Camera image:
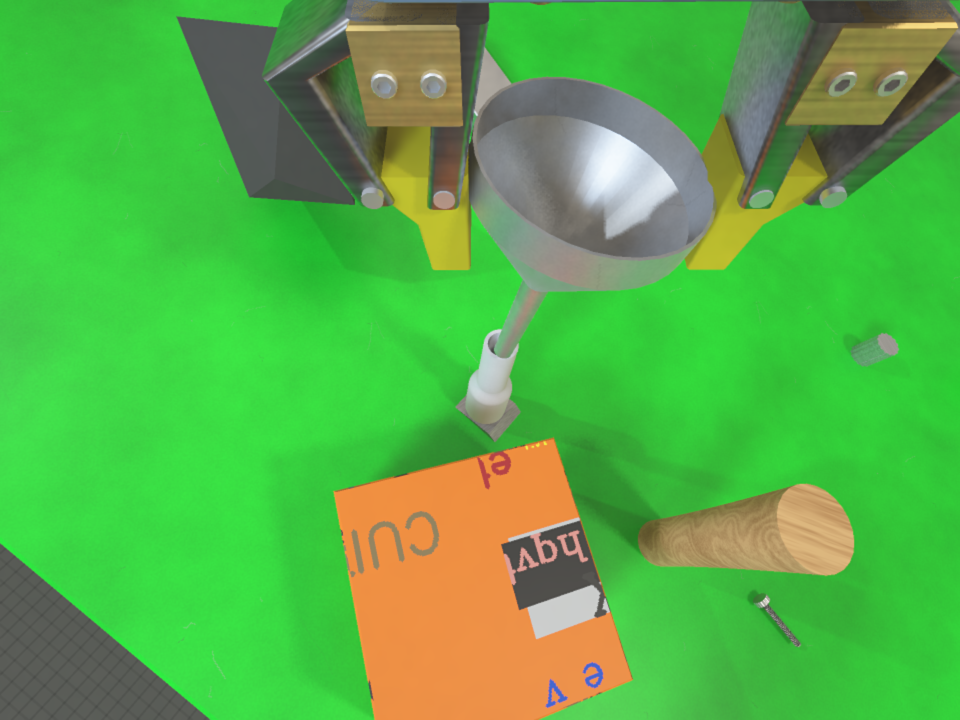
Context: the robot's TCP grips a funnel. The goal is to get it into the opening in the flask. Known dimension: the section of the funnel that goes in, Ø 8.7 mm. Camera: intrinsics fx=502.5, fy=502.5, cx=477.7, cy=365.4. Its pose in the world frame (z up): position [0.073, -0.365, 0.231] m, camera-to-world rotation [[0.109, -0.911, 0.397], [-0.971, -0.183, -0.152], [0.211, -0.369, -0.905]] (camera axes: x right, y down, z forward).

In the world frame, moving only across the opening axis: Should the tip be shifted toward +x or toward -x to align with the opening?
+x
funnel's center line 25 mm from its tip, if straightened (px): (513, 313)
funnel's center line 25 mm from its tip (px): (521, 313)
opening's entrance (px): (501, 344)
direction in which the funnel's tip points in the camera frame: [-0.20, 0.46, 0.86]
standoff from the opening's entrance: 3.9 mm

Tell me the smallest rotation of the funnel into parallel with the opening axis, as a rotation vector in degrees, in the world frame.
[-6, -1, 1]
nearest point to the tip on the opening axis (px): (502, 339)
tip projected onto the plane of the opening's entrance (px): (501, 355)

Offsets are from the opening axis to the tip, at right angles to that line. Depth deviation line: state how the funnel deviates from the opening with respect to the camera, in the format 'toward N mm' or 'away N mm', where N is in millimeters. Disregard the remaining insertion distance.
toward 4.8 mm

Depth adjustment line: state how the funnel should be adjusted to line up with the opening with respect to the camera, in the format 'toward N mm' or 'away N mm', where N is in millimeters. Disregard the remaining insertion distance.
away 4.8 mm

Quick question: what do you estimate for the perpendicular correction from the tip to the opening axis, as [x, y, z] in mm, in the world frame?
[4.9, 0.5, -0.5]

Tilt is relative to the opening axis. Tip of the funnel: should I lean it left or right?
Right.

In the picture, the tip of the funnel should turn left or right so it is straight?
right
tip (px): (503, 350)

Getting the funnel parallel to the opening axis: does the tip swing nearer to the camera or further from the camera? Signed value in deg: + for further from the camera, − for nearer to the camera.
1.7

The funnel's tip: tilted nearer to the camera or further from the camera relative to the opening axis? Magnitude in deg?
1.7° nearer
